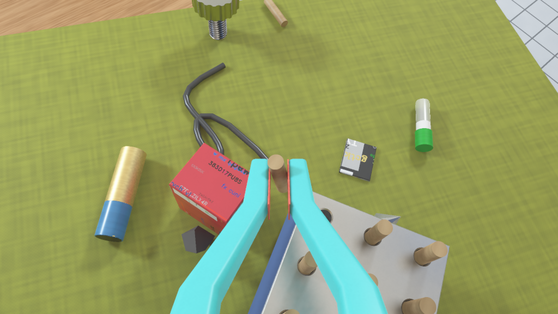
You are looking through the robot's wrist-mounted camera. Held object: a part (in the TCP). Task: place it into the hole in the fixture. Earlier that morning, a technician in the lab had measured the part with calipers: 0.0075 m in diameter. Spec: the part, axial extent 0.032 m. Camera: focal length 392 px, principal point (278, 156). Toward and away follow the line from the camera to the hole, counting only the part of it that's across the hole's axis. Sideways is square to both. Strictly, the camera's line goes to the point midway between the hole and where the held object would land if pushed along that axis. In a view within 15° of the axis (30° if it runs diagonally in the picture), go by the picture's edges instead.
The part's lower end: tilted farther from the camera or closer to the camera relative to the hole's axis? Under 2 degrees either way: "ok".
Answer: Farther
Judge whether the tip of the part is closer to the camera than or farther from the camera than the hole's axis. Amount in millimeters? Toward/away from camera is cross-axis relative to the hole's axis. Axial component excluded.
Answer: Farther, 4.9 mm
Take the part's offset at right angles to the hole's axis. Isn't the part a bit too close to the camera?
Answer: No
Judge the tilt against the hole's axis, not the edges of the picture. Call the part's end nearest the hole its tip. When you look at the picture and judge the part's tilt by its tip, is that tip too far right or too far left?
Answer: The tip is too far right.
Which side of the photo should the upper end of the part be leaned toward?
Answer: The right.
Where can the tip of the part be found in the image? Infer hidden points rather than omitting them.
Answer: (283, 186)
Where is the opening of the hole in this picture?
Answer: (324, 216)
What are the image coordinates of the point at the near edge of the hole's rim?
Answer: (321, 223)
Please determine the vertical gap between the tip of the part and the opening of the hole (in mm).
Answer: 2.8 mm
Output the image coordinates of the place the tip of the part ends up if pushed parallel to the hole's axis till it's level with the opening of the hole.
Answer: (282, 188)
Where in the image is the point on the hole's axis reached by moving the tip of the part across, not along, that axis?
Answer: (325, 215)
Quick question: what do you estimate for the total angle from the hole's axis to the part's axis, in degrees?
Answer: 12 degrees
